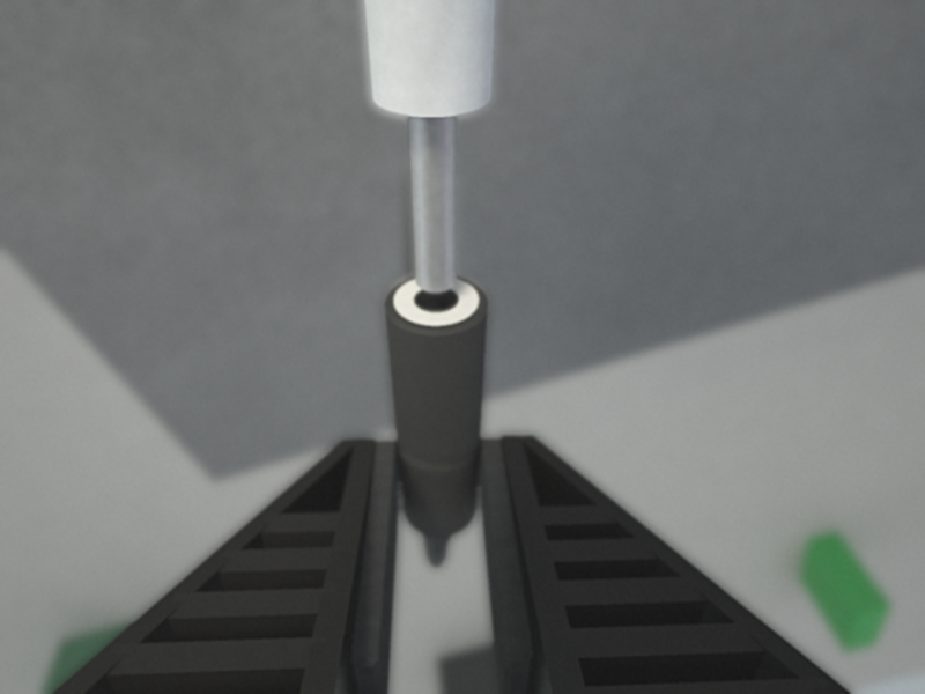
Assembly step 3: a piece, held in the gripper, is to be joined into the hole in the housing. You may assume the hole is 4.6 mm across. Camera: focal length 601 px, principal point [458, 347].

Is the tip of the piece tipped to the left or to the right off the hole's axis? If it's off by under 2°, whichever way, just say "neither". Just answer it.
neither

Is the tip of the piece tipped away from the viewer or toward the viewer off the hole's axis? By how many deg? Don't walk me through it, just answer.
0°

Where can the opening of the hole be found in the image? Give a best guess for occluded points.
[436, 299]

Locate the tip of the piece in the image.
[436, 285]

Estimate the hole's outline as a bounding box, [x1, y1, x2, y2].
[413, 286, 459, 313]

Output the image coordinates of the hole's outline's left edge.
[413, 299]

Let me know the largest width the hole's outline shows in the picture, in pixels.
46 px

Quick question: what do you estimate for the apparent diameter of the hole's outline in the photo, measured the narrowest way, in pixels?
27 px

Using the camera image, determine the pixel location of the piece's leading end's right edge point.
[450, 285]

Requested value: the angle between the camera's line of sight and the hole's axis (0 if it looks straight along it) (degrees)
54°

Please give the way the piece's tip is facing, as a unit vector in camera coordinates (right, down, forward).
[-0.01, 0.76, 0.64]

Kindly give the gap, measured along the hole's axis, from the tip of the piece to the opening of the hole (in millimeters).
1.6 mm

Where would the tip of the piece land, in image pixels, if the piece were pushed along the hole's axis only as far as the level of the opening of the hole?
[436, 299]

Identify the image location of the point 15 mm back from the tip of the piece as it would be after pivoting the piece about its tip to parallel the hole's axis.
[433, 133]

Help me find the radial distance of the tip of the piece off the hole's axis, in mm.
0.1 mm
